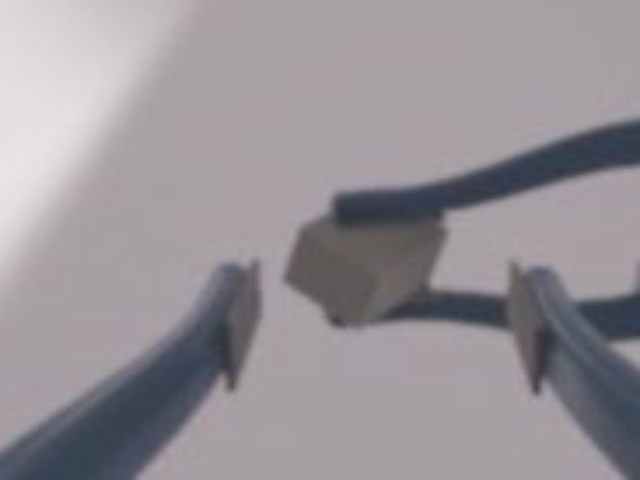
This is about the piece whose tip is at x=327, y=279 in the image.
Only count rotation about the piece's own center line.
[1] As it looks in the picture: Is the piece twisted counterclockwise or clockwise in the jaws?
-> Clockwise
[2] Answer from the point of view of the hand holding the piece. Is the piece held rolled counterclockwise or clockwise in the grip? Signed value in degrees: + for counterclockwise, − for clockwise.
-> 14
